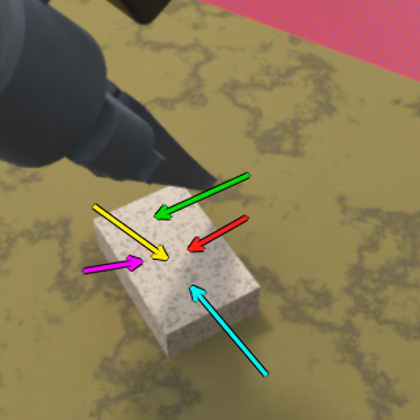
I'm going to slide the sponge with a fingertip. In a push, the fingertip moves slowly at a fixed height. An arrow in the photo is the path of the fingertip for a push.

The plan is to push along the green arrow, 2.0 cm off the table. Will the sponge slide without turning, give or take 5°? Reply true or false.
false
